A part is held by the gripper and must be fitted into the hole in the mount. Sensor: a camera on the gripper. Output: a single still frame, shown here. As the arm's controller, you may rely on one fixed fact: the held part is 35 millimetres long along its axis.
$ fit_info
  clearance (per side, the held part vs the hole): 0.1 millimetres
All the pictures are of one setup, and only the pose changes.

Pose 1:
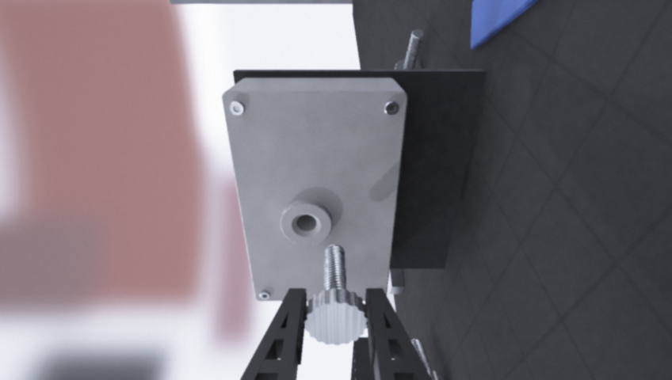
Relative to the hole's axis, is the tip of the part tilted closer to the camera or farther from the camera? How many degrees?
0.9° farther

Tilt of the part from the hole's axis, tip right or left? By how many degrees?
0.9° left

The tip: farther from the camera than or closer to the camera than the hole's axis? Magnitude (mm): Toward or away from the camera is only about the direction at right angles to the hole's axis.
6.7 mm farther

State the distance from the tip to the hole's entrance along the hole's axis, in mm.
7.1

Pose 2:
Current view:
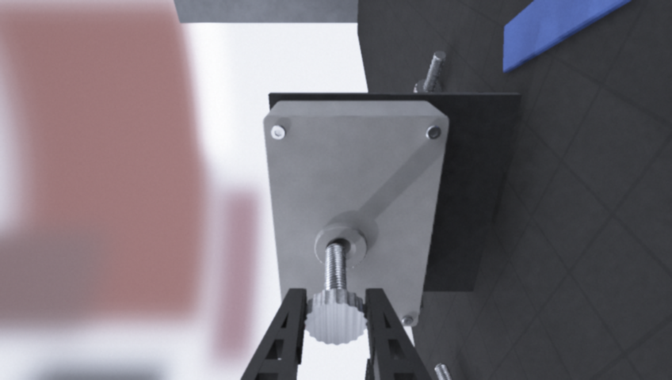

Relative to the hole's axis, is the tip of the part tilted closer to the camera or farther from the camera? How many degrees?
2.5° closer

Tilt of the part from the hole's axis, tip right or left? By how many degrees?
0.3° left

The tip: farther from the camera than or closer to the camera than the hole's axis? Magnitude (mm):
0.4 mm farther

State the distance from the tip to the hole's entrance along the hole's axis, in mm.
0.5

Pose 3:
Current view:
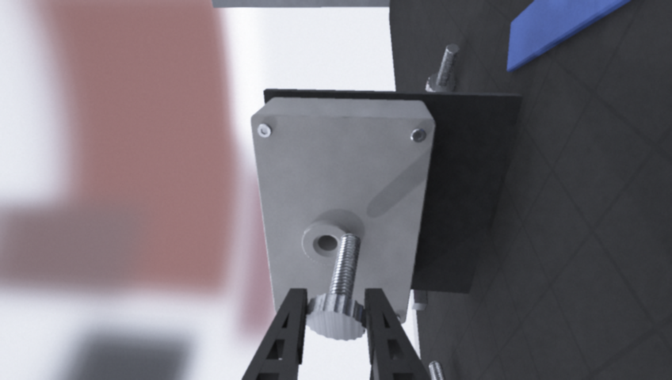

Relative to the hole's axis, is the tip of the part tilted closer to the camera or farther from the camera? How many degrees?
13.8° closer

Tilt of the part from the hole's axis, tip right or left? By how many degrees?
3.3° right

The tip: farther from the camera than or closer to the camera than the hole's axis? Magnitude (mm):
7.1 mm closer

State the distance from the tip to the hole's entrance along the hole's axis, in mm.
2.9

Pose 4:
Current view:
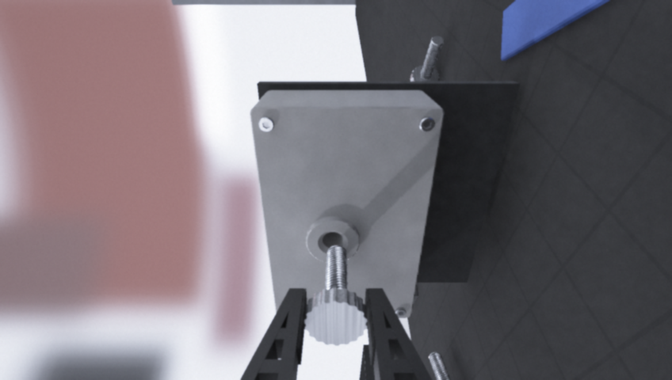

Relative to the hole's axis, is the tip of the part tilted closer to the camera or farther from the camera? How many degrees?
1.7° farther

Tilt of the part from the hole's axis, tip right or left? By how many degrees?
0.9° right

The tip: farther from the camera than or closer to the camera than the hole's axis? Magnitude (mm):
4.5 mm farther

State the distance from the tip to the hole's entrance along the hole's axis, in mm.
0.3

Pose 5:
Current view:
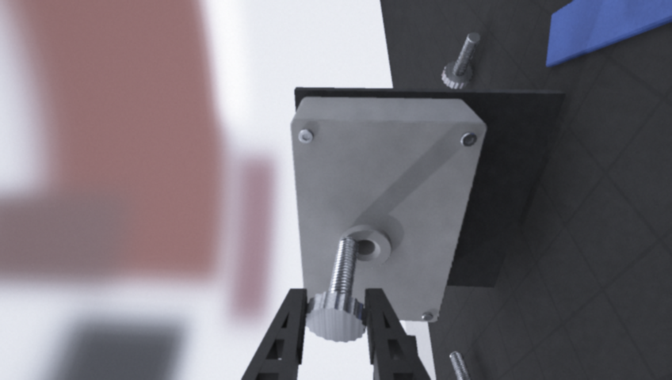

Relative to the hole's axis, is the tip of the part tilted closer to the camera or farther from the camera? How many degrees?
5.3° closer

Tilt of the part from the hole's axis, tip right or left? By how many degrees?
6.1° right

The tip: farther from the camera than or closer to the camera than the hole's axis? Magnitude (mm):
4.1 mm closer

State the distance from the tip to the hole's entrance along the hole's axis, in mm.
0.7
